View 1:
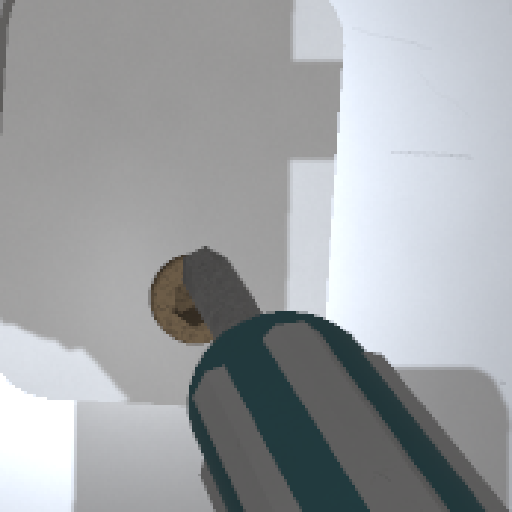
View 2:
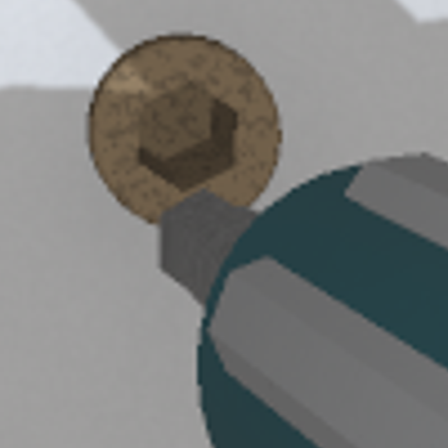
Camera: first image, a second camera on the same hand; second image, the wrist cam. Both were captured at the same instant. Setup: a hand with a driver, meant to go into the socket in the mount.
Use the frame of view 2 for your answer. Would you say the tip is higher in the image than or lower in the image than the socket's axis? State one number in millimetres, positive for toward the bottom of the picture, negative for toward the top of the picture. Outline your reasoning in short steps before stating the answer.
Tip at (203, 241), socket at (187, 136)
Gap along the axis ≈ 5.3 mm
Pushed straight in, it lands at (190, 222)
Its miss has a component of 85.6 px toward the bottom of the picture
Scale that way ≈ 12.6 px/mm
Offset = 85.6 / 12.6 = 6.8 mm
So: 6.8
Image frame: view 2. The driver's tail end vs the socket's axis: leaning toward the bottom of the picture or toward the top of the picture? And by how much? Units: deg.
Up, 7°
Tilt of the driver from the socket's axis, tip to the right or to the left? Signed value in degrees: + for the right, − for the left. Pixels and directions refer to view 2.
-3
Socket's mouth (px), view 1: (197, 301)
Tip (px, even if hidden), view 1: (204, 268)
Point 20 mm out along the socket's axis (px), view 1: (229, 332)
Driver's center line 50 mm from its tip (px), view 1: (283, 400)
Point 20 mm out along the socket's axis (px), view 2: (238, 205)
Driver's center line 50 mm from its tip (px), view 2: (396, 369)
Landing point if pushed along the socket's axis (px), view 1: (195, 261)
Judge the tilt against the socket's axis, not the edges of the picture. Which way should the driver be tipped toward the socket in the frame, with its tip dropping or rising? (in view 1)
dropping
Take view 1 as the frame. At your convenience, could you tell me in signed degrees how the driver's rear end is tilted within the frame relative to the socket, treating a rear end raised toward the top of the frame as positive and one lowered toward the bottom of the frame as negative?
-7°
